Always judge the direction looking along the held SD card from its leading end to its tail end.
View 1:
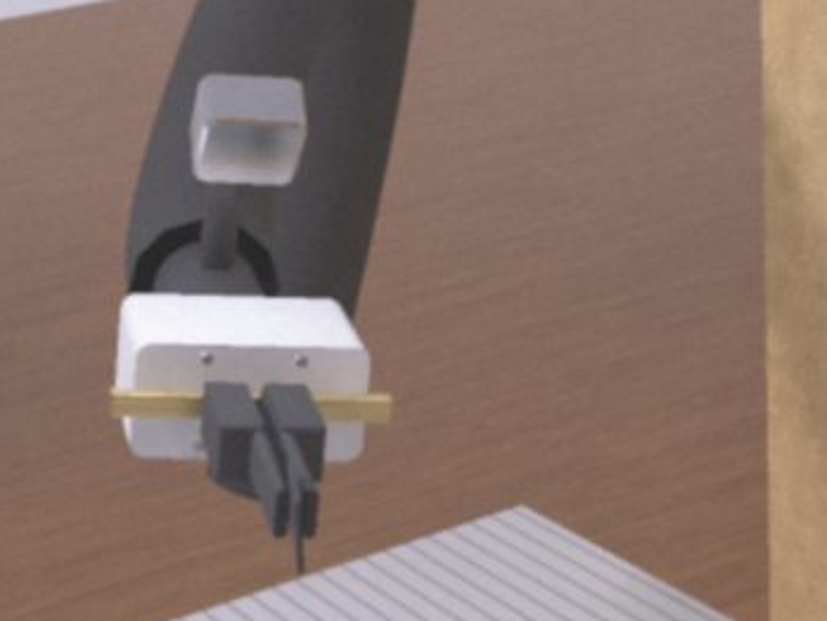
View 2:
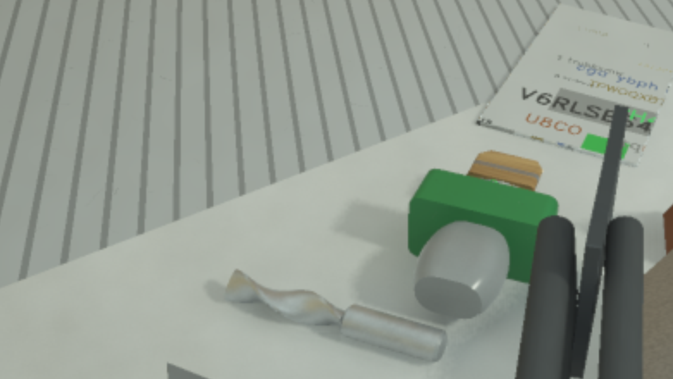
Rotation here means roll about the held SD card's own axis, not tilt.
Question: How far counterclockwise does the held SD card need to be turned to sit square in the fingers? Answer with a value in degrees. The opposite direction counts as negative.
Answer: -7
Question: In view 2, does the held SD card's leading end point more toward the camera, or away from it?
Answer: Away
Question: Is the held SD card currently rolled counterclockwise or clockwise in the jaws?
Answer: Counterclockwise
